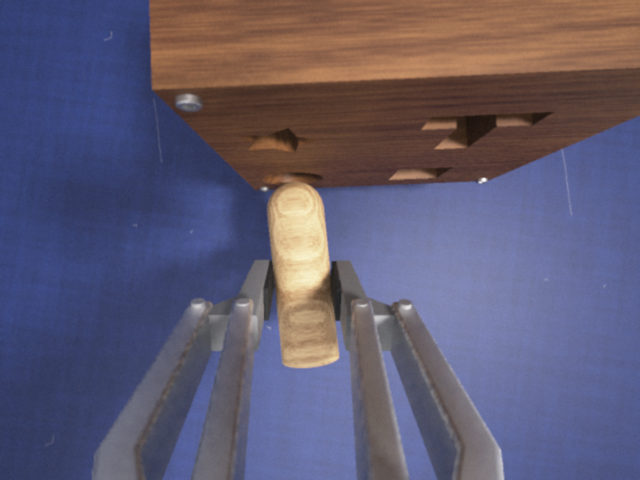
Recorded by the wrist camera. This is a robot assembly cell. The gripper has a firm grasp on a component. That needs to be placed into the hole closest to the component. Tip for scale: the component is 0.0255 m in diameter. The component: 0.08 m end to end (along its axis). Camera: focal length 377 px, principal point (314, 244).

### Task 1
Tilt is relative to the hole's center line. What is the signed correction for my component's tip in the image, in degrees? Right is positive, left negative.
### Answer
4°
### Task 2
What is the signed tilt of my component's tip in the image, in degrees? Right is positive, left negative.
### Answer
-4°
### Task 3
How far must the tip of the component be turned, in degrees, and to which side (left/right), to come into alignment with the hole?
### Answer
4 degrees, right
